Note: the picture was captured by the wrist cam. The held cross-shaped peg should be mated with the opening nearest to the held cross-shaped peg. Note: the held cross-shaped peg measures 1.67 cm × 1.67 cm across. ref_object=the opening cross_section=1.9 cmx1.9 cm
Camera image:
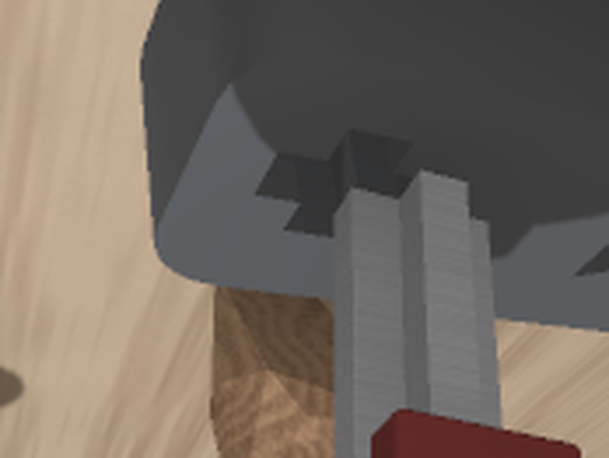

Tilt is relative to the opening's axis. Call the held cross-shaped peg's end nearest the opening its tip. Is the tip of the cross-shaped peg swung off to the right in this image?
Yes.
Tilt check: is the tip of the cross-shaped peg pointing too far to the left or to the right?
right
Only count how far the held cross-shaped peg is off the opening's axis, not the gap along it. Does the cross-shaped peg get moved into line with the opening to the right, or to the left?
left
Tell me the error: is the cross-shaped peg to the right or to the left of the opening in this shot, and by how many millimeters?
To the right, 6.8 millimeters
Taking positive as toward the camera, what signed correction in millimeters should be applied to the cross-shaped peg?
+2.4 mm
